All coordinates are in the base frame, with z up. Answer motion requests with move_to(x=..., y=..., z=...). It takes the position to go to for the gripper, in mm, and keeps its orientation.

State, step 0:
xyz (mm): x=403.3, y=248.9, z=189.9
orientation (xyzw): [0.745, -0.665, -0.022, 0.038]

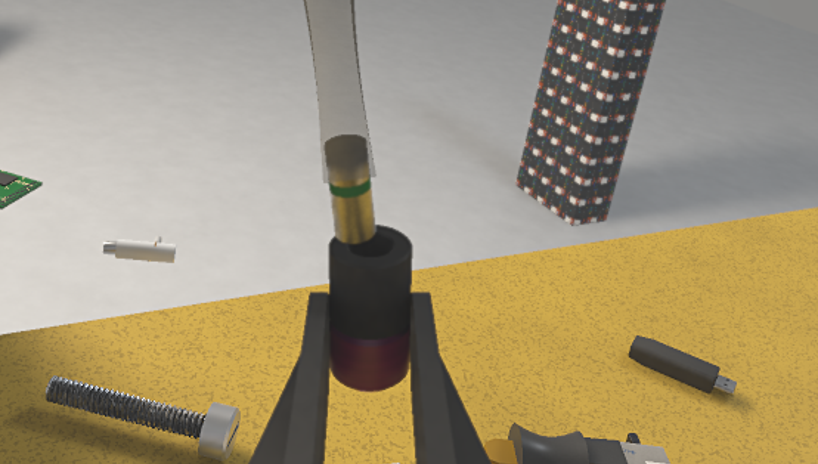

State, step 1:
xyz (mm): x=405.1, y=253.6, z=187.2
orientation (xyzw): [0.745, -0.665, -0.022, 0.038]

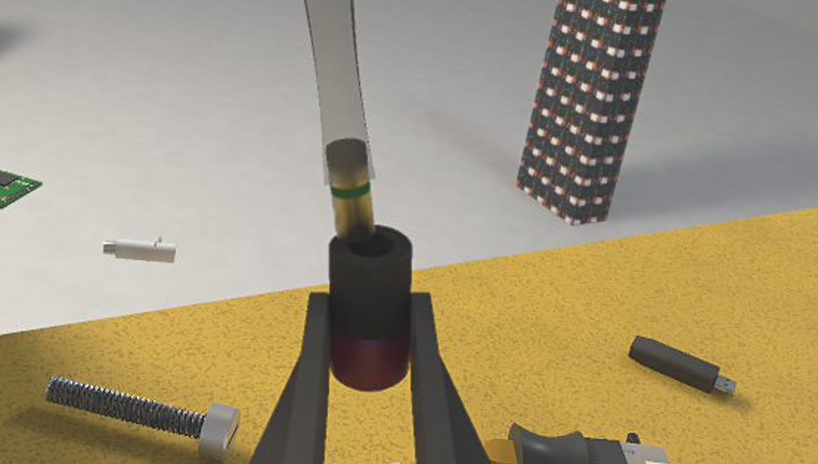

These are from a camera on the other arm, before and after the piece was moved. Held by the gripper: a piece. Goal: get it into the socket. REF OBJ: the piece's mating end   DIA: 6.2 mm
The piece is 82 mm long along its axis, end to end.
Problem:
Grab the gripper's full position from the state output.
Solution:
x=405.1, y=253.6, z=187.2
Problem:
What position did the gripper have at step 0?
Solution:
x=403.3, y=248.9, z=189.9
